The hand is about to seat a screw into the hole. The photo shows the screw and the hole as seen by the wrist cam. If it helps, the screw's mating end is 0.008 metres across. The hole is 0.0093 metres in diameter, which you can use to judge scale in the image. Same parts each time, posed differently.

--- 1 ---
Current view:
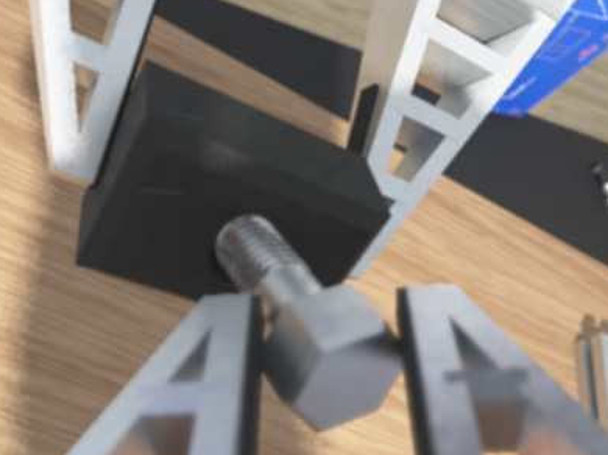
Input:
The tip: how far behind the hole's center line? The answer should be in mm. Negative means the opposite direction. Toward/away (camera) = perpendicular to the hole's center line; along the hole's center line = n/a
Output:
-5.5
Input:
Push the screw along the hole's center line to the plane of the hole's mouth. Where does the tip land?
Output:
(241, 230)
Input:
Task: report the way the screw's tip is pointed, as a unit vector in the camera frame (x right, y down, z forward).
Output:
[-0.44, -0.54, 0.71]

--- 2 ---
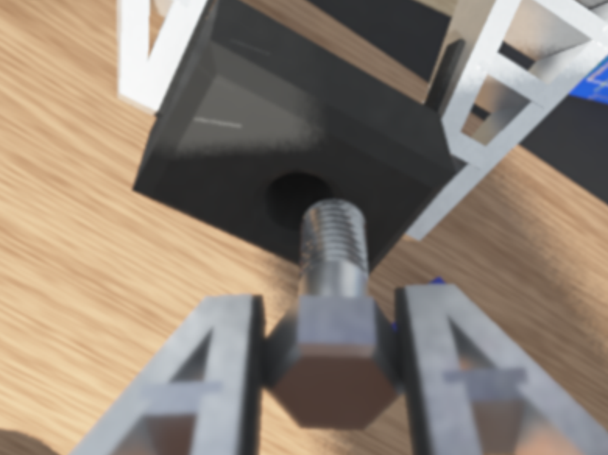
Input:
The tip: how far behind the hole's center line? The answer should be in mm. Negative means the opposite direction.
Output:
-0.3
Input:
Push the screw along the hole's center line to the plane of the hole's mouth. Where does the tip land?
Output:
(332, 206)
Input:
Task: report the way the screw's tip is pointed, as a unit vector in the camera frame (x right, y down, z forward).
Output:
[0.03, -0.66, 0.75]

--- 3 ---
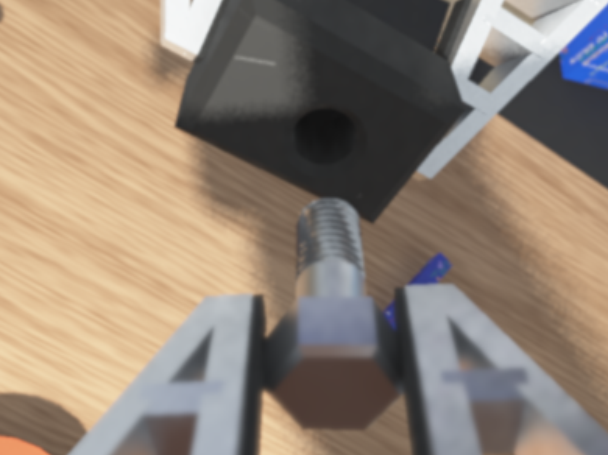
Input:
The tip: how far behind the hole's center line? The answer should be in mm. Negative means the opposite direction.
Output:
0.0
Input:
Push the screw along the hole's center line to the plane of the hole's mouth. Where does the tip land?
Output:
(324, 142)
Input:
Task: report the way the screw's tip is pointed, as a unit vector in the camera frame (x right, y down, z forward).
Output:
[0.00, -0.67, 0.74]

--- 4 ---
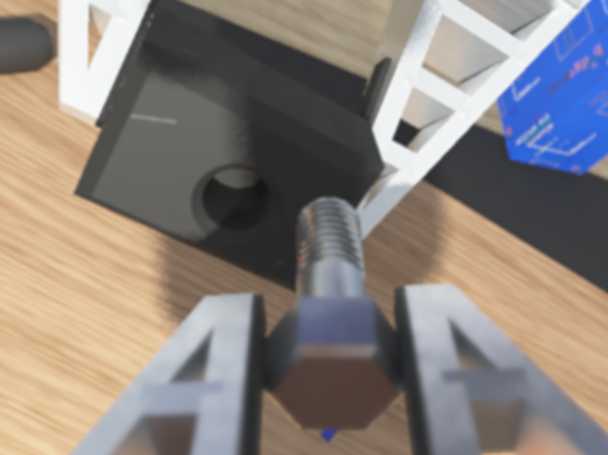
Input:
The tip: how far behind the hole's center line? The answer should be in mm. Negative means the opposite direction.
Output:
-0.9
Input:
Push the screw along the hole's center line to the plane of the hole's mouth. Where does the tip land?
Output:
(323, 194)
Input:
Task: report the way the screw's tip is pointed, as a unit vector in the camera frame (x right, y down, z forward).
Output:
[0.00, -0.67, 0.74]
